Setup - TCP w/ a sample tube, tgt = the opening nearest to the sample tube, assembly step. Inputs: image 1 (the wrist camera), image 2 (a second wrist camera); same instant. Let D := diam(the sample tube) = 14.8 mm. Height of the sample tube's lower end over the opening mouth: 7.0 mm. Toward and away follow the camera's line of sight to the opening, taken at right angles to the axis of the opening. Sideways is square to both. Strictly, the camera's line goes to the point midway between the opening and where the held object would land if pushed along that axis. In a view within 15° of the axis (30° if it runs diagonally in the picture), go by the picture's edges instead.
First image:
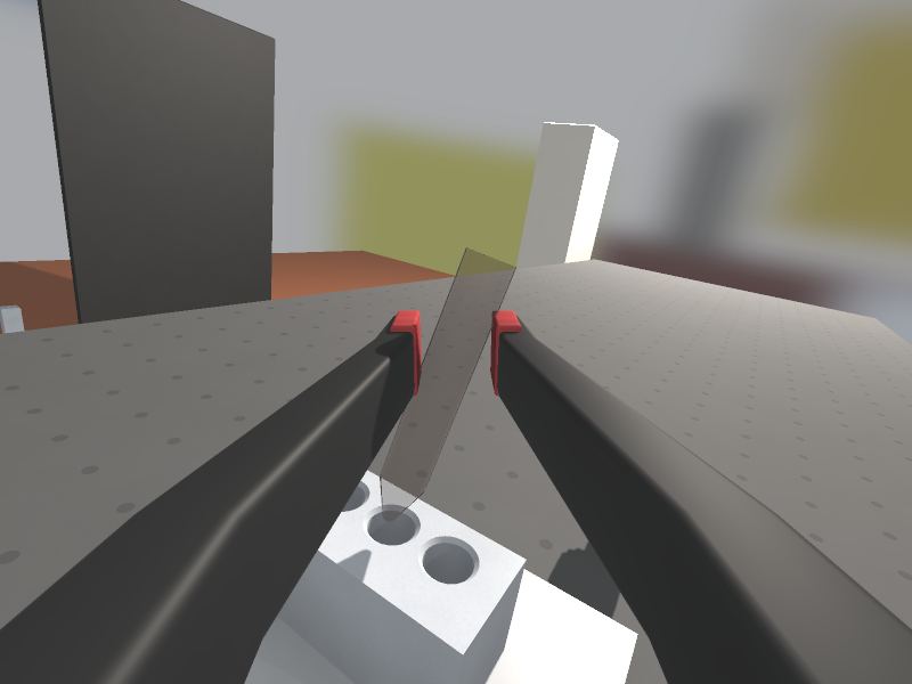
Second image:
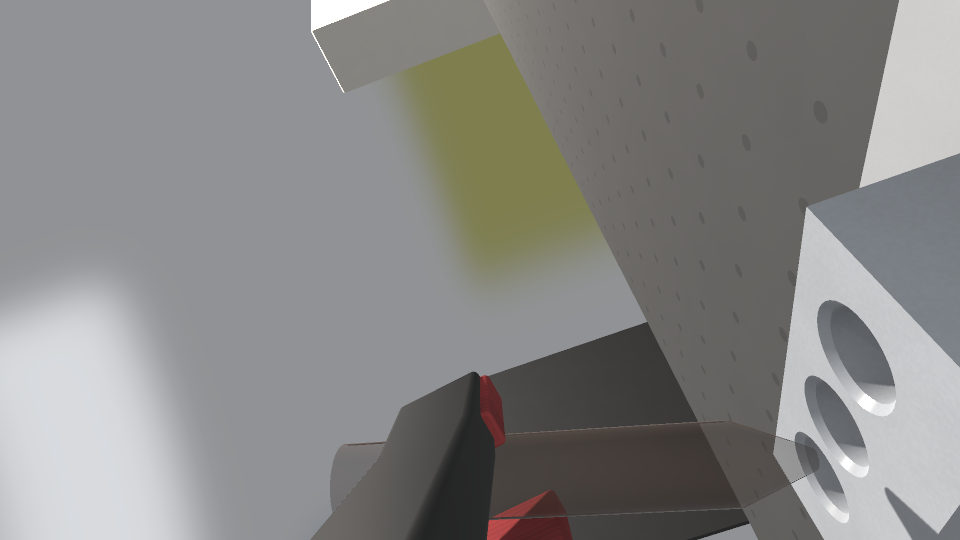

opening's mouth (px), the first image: (392, 523)
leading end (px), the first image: (388, 517)
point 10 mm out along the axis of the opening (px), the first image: (395, 498)
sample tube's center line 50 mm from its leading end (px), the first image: (446, 371)
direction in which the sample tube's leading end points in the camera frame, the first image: [-0.36, 0.91, 0.20]
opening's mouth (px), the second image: (834, 425)
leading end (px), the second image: (814, 458)
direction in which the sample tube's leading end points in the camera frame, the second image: [0.99, -0.10, -0.12]
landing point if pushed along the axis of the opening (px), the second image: (854, 446)
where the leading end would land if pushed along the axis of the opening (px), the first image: (386, 535)

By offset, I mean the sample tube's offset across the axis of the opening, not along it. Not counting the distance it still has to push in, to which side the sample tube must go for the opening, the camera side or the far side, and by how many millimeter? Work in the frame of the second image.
To the far side, 3.8 mm.

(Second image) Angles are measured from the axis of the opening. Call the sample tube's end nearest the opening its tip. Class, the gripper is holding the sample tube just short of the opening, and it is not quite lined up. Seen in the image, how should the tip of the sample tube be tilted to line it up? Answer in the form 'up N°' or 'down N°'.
up 13.9°
